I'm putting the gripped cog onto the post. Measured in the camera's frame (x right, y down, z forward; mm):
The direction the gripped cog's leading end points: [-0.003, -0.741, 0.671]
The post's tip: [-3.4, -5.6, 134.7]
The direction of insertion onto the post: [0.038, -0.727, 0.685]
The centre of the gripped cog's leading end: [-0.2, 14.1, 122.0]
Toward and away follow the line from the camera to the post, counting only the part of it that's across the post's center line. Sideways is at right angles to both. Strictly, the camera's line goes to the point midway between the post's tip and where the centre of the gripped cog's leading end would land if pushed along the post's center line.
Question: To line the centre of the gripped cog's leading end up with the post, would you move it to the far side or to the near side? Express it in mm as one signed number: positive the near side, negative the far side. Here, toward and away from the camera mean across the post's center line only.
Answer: +3.9
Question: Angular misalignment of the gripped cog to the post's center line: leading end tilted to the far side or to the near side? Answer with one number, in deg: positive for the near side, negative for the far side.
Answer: +1
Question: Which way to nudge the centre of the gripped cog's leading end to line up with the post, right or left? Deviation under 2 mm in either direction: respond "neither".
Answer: left
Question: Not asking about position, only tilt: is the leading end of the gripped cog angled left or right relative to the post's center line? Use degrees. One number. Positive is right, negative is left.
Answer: -2
